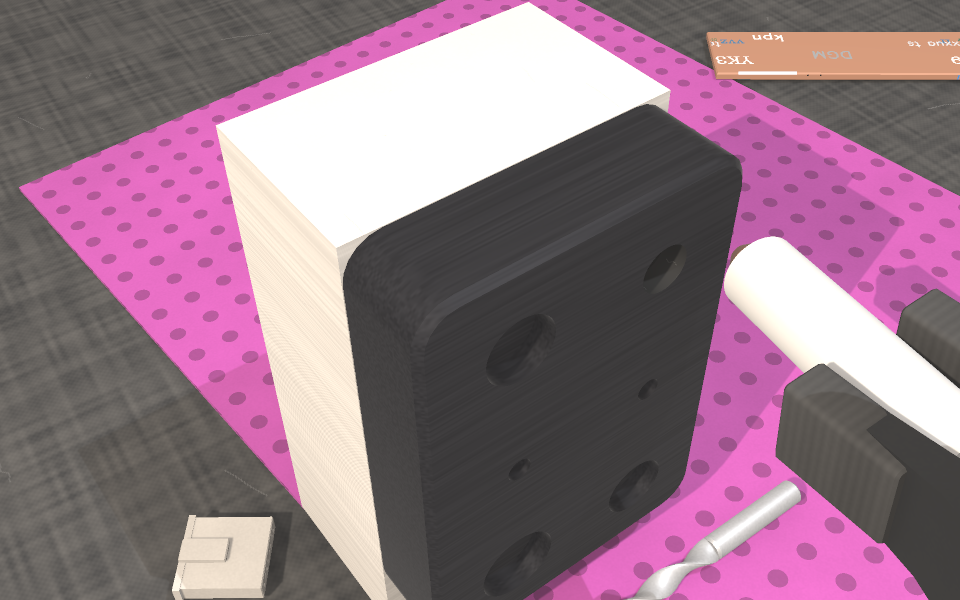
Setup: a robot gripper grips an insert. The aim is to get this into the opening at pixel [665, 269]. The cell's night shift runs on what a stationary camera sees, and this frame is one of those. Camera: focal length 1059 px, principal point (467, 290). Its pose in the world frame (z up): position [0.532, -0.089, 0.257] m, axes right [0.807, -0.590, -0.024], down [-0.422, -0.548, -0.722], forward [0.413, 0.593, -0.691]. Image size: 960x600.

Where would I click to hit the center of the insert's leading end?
(740, 254)

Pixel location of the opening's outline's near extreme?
(652, 261)

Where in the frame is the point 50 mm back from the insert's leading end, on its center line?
(905, 405)

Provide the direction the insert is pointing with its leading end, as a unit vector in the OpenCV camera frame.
[-0.37, -0.55, 0.75]

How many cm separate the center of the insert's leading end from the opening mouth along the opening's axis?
0.63 cm

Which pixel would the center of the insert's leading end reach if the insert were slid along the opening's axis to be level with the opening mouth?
(718, 239)

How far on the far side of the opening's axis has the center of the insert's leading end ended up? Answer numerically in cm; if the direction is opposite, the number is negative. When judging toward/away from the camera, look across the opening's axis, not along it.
1.04

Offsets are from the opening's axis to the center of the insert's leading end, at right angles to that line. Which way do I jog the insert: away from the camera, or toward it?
toward

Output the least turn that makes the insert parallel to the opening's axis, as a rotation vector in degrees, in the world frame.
[7, 0, 14]

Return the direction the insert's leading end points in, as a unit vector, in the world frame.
[0.24, 0.96, -0.11]

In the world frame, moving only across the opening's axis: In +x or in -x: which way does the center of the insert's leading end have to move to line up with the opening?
-x

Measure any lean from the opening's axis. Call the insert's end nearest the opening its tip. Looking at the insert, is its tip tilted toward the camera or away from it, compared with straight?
away

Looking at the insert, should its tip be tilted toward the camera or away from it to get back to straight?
toward

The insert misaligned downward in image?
No

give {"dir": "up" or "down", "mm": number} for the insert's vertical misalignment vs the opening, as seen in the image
{"dir": "up", "mm": 11.6}
